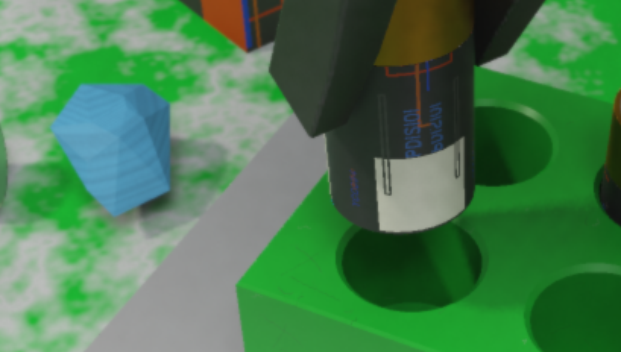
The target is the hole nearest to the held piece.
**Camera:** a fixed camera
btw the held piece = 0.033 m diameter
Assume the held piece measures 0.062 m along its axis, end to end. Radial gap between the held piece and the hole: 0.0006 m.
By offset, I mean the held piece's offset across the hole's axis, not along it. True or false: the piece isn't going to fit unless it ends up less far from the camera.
False
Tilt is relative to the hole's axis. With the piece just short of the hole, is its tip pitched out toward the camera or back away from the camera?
Out toward the camera
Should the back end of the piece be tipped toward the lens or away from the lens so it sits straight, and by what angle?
Toward the lens, 3°
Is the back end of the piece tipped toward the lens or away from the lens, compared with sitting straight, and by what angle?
Away from the lens, 3°
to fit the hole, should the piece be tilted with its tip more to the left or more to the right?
left
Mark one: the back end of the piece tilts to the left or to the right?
left
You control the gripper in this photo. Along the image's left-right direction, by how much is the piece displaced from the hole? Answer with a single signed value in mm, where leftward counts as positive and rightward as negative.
+2.2 mm
